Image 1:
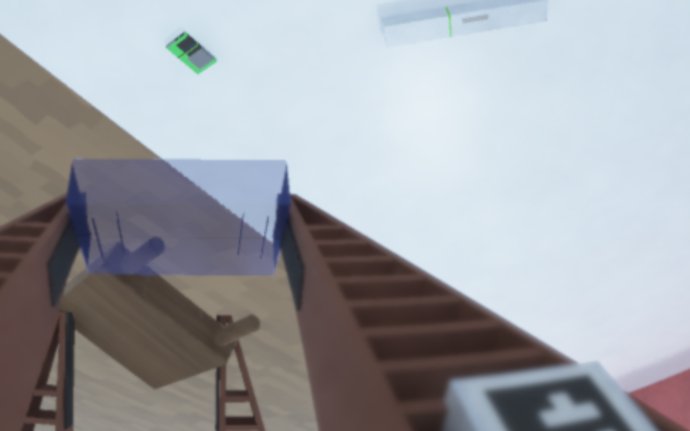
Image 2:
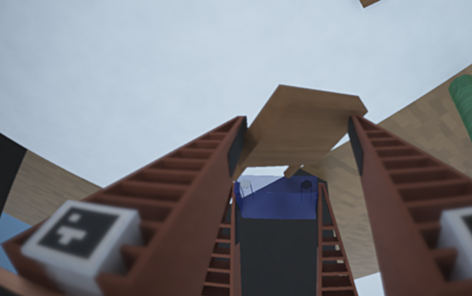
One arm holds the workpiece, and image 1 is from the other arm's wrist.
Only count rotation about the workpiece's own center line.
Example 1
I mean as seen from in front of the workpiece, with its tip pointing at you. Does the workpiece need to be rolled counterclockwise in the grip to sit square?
Yes

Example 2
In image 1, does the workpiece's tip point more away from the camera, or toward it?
Toward
